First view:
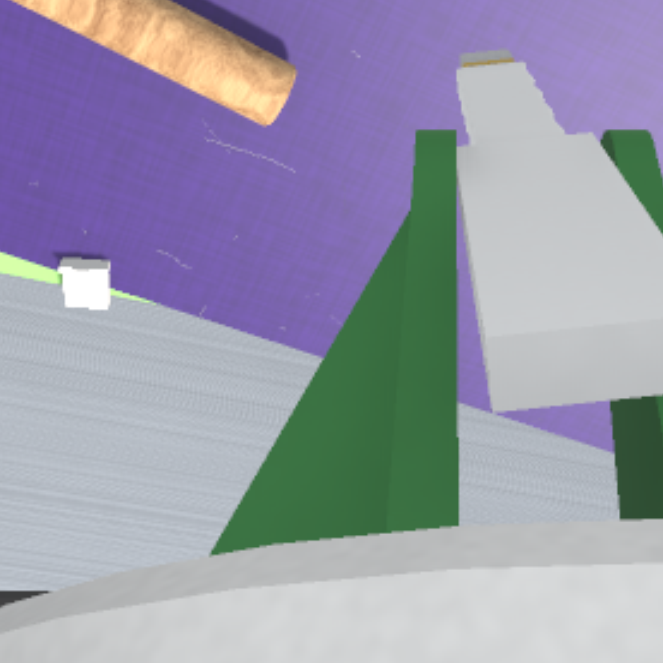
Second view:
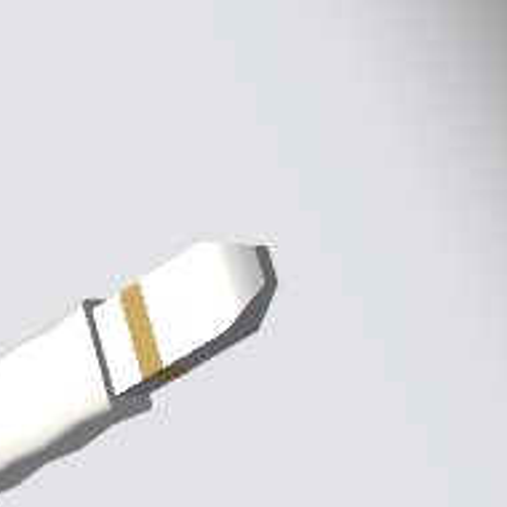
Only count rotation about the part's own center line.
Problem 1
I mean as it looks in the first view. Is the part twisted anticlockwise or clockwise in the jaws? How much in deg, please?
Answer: anticlockwise, 6°
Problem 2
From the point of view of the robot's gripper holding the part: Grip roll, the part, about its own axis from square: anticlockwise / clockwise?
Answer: anticlockwise
